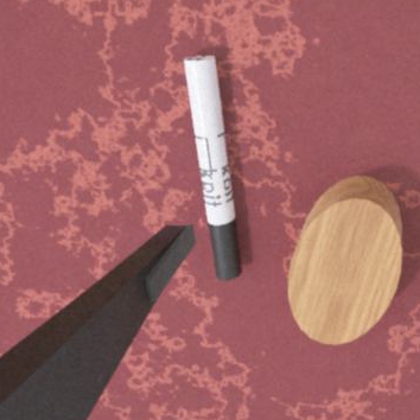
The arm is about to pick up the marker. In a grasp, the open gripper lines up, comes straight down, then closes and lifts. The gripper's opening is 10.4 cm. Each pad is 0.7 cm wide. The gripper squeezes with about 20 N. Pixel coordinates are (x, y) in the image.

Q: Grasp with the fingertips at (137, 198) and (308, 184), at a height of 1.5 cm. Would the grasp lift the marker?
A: No
